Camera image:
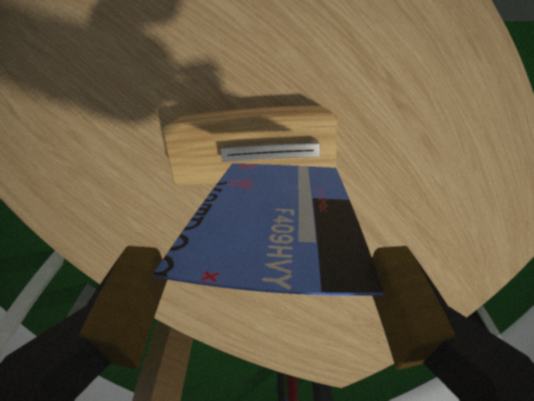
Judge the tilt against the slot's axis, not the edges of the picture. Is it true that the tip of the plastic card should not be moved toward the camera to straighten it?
No
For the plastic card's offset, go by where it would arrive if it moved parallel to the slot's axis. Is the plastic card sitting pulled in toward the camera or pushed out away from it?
Pulled in toward the camera, 1.5 mm.
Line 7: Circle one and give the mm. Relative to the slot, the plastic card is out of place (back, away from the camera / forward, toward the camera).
Forward, toward the camera, 1.5 mm
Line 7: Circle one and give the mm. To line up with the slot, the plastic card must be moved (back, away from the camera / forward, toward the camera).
Back, away from the camera, 1.5 mm
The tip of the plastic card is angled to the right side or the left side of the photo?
It is angled to the right side.
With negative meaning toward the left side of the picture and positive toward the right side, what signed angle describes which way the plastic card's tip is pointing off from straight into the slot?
+6°
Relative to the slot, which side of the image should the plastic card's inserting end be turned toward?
Left
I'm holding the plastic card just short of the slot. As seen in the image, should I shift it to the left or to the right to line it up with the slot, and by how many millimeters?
To the left, 6.7 mm
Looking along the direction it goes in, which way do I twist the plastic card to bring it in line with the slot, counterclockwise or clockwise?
Twist it 3° counterclockwise.
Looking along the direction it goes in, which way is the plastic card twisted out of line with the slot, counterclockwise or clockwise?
It's twisted 3° clockwise out of line.
